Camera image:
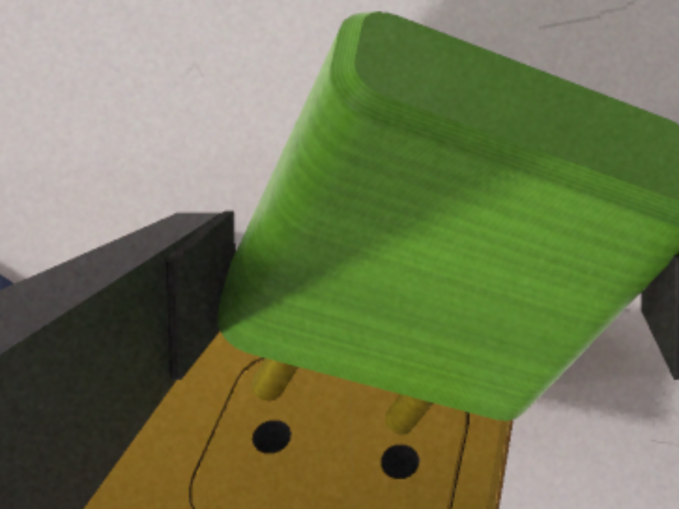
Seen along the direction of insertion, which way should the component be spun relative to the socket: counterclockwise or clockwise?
It should be spun clockwise.
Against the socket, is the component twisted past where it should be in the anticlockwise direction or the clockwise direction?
anticlockwise
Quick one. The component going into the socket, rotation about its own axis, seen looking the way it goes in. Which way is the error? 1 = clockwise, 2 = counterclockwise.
2
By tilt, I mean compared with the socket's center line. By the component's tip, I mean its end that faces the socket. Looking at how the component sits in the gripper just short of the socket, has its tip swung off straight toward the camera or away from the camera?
Its tip has swung 8° away from the camera.
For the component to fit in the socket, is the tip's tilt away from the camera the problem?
Yes
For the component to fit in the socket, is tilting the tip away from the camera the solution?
No
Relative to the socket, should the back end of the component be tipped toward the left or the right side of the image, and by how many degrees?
Toward the left side, 20 degrees
